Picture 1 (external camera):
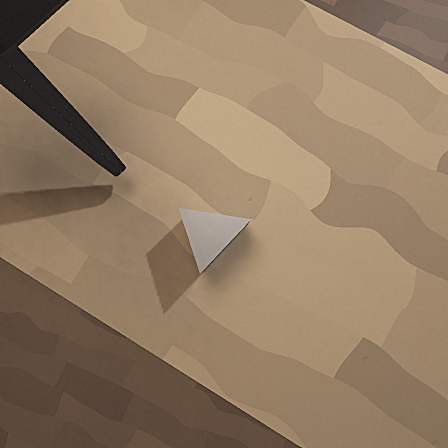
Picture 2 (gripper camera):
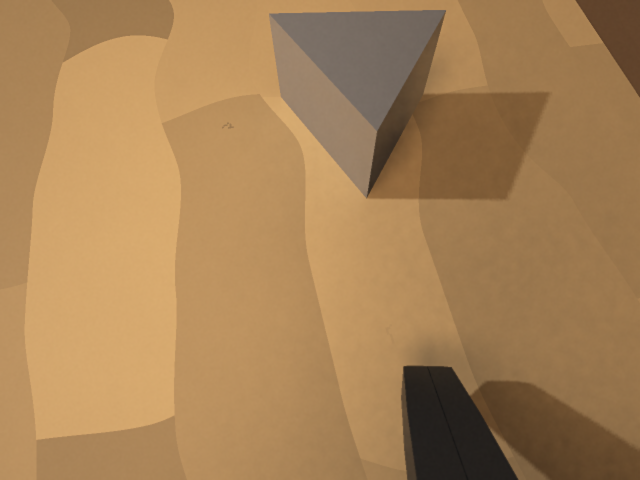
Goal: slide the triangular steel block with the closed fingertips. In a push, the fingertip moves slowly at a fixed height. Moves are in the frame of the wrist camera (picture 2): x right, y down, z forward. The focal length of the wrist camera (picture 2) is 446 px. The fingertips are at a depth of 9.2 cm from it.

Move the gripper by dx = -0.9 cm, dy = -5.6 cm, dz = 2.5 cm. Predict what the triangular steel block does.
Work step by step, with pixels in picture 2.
The push goes from (424, 378) to (366, 135).
In picture 2, it goes mostly up.
The center of mass is at (359, 92).
The push's line passes through the center of mass.
Pushing up, through the center of mass, slides it with almost no turn.
Answer: It slides along with almost no turn.
